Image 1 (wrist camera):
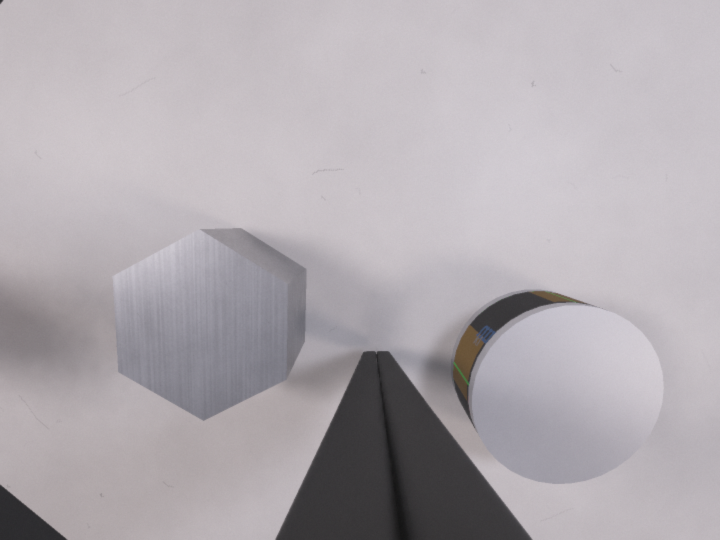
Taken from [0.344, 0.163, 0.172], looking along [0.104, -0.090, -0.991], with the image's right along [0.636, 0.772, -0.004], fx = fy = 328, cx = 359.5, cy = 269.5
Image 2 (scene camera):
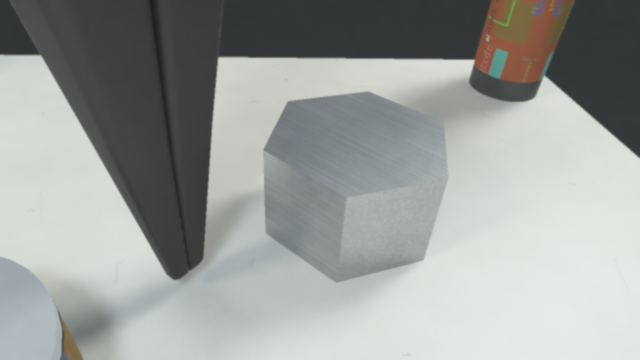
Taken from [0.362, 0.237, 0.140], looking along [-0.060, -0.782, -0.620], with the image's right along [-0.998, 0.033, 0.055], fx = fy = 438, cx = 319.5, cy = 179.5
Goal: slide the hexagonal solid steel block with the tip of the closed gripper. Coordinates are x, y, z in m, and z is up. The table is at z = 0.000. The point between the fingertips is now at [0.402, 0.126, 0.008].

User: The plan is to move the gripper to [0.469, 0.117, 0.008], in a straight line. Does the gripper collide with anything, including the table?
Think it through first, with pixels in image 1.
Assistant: Path of the gripper's tip: [376, 355] to [441, 456]
Height above the table: 0.008 m to 0.008 m
Nothing is in the way.
Answer: No
